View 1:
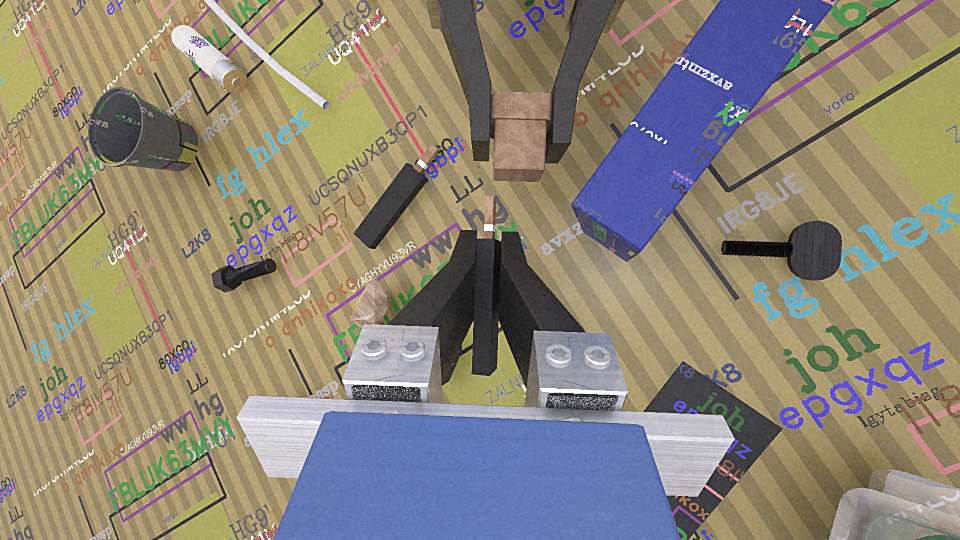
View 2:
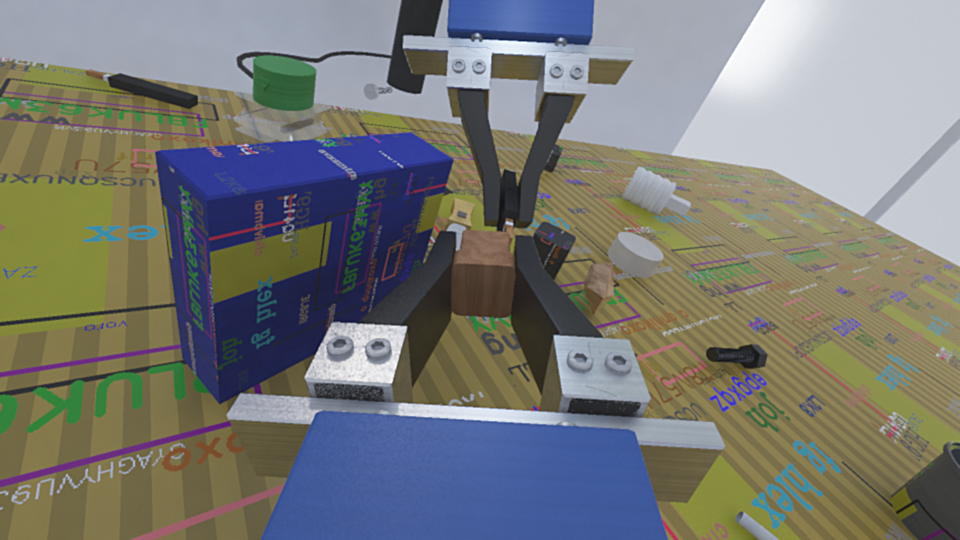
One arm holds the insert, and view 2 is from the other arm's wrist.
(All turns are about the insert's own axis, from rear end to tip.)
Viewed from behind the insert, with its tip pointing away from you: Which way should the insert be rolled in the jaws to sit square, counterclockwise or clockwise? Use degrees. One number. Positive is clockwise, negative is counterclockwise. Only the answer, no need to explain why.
13.2
